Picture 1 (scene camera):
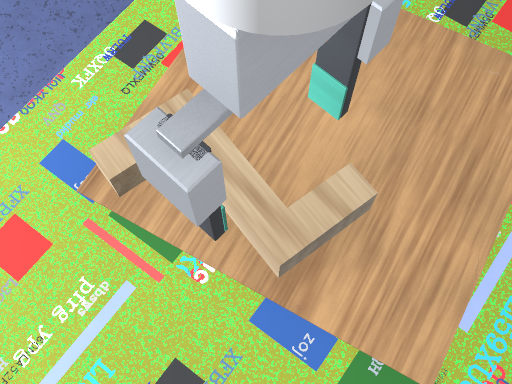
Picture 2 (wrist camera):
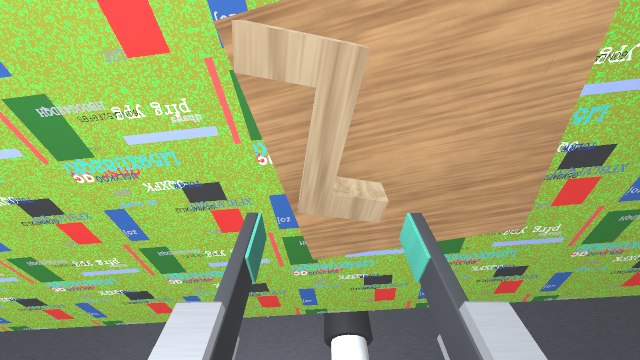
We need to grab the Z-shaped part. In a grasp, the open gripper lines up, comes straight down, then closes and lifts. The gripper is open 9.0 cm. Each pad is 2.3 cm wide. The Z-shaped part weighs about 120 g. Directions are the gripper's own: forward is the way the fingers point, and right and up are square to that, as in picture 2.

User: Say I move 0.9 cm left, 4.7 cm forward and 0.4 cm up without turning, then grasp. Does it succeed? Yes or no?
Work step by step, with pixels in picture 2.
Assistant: Open fingertips: (263, 178) and (374, 179)
Their height above the table: 3.3 cm
Way in: clear.
Between the pads: nothing. They close 0.4 cm short of it.
Answer: No
